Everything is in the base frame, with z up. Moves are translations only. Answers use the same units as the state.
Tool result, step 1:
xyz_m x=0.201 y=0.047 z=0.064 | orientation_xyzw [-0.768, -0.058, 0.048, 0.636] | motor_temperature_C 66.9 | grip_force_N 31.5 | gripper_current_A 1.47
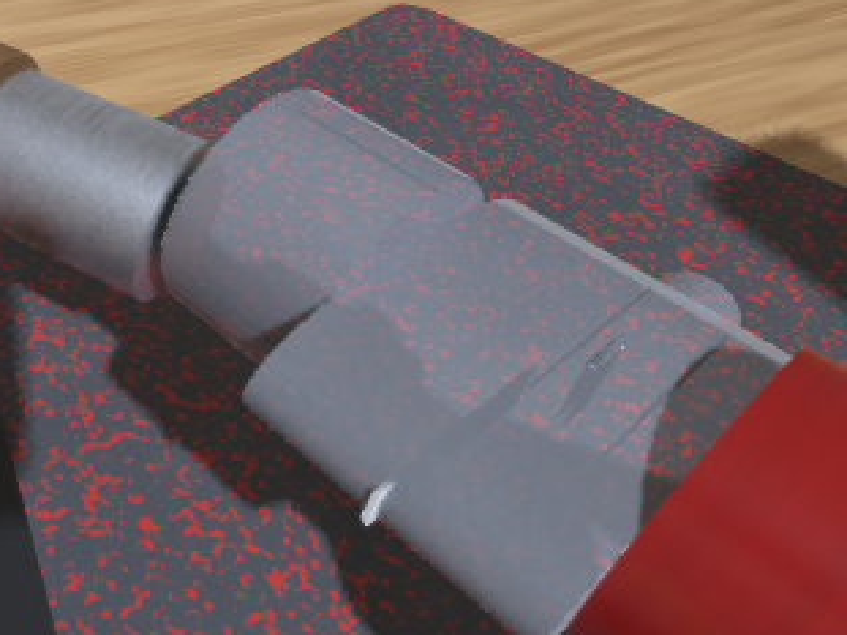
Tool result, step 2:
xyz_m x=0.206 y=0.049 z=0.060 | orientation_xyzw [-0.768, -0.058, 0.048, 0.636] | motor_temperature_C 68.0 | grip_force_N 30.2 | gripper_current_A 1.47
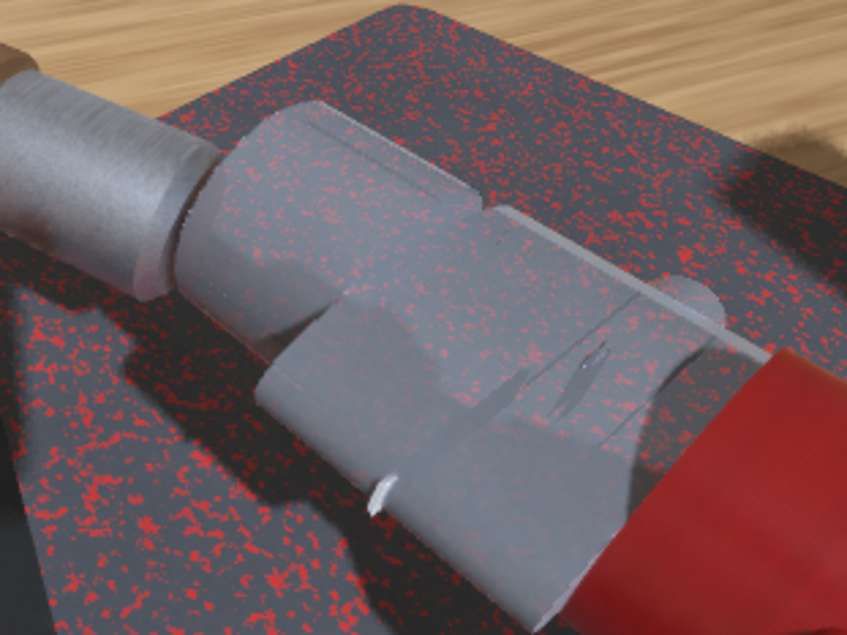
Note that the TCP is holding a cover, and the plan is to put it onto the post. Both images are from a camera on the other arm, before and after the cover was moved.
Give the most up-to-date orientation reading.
[-0.768, -0.058, 0.048, 0.636]
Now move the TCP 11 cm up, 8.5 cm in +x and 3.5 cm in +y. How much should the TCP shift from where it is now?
x=0.085 y=0.035 z=0.110
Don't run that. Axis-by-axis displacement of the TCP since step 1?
x=0.005 y=0.002 z=-0.004
